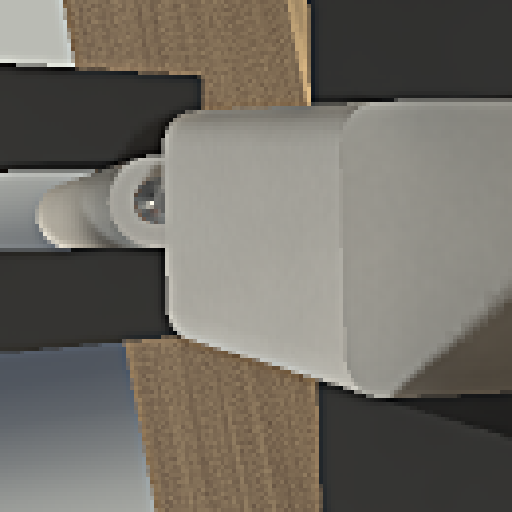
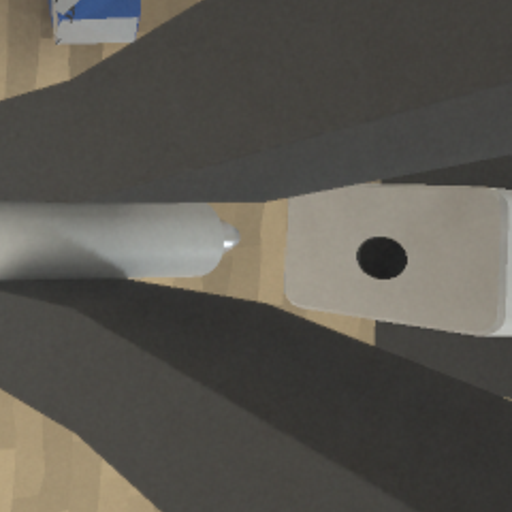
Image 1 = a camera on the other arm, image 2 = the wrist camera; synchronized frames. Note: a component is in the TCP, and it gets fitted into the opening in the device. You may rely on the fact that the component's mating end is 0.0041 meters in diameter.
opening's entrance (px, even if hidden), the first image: (309, 232)
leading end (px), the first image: (166, 199)
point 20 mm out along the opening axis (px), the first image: (191, 218)
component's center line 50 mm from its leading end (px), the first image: (83, 213)
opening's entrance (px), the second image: (381, 257)
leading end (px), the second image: (230, 236)
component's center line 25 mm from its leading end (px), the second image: (15, 238)
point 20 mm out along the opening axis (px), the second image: (265, 250)
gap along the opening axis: 25 mm
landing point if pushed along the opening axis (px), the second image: (380, 246)
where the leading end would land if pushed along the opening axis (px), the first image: (309, 212)

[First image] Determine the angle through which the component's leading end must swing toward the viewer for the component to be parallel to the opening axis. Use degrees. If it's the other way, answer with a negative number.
-12

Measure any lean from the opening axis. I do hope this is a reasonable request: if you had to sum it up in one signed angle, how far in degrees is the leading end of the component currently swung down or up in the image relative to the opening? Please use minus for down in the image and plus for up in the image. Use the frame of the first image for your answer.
+3°

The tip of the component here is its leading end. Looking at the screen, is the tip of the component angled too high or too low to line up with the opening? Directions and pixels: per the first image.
Too high
